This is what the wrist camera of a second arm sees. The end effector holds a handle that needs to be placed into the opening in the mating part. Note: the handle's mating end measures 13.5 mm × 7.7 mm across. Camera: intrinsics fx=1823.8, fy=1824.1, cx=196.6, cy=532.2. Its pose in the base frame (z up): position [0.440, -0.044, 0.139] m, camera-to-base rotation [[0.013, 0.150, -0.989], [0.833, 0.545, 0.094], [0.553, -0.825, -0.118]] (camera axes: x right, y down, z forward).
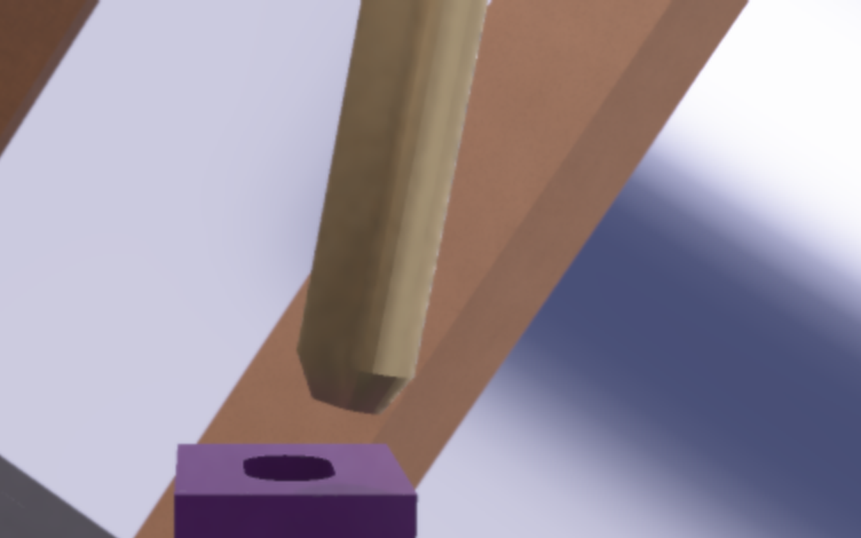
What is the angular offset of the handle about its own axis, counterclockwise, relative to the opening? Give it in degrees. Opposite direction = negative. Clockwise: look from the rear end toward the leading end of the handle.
31

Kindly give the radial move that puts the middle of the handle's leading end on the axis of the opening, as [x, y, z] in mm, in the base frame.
[-7.5, -4.3, -2.3]

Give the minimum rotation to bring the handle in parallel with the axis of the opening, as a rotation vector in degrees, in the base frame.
[10, 1, 0]

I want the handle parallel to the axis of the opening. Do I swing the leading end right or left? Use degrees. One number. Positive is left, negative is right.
-10

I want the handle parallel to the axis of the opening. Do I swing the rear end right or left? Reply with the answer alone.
Left

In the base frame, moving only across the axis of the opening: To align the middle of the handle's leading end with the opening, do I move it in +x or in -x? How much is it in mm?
-x, 8 mm

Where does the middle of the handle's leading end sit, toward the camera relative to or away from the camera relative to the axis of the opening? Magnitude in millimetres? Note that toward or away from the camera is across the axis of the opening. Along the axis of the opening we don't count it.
Toward, 7 mm

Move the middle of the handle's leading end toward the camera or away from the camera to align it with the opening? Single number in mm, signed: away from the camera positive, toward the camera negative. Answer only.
7

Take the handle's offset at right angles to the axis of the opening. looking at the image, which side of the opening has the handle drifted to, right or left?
right

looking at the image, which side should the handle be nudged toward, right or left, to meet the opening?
left

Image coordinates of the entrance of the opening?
[288, 467]

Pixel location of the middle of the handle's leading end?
[346, 405]

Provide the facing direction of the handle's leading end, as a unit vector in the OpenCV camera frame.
[-0.17, 0.97, 0.20]

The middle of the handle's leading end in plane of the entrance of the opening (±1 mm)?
No

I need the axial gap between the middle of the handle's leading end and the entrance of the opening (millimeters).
7 mm

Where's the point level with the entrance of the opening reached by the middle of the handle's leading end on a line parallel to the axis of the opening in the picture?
[344, 481]
